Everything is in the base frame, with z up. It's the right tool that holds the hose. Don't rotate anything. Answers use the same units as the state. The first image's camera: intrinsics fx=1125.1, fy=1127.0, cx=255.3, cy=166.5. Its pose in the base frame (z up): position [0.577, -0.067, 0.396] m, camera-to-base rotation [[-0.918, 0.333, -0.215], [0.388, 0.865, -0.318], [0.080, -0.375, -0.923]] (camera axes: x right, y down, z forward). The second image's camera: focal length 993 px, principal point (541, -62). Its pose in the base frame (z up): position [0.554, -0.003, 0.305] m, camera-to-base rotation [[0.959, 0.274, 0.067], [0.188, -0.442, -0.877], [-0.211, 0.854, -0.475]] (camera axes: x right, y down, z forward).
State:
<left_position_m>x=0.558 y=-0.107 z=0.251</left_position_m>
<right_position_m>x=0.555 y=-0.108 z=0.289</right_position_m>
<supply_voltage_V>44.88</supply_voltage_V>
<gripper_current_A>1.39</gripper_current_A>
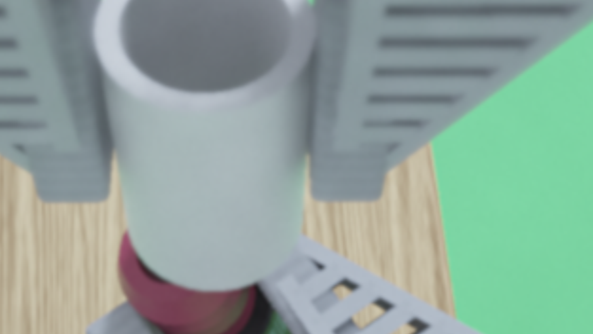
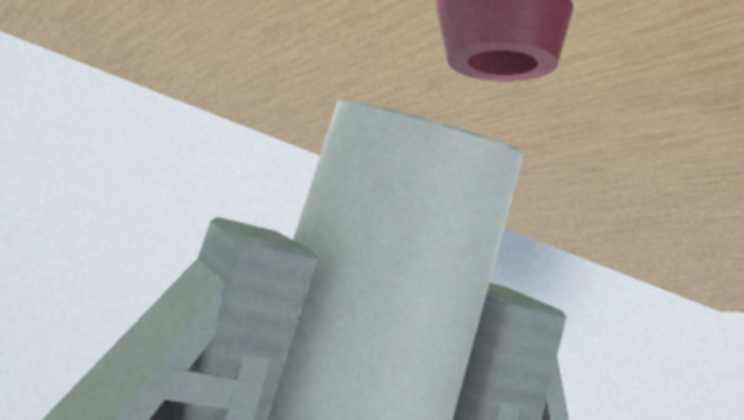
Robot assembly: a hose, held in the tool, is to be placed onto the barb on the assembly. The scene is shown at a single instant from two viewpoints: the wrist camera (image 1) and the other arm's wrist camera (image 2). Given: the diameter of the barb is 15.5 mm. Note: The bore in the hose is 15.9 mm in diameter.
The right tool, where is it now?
x=0.555 y=-0.108 z=0.289

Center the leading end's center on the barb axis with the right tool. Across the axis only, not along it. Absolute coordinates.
x=0.562 y=-0.108 z=0.288
